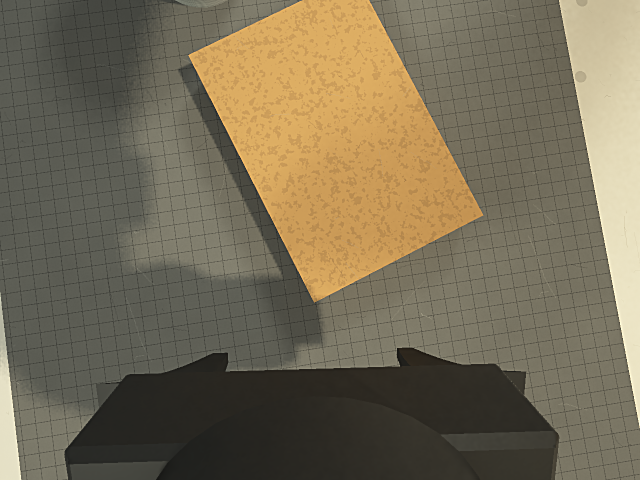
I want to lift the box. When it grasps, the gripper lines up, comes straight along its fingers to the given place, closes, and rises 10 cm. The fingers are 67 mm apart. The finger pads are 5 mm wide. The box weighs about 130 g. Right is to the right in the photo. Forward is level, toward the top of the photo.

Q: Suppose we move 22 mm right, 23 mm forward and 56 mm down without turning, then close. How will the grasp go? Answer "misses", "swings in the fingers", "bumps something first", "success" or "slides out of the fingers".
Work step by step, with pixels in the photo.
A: Open fingertips: (290, 289) and (416, 286)
Their height above the table: 32 mm
Way in: clear.
The fingers overlap it by 2 mm from their tips.
They meet a corner or a slope.
That's too steep for friction to hold.
Answer: slides out of the fingers

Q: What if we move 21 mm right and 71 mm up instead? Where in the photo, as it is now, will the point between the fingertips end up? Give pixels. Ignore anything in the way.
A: (406, 418)

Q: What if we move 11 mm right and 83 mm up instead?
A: (367, 439)
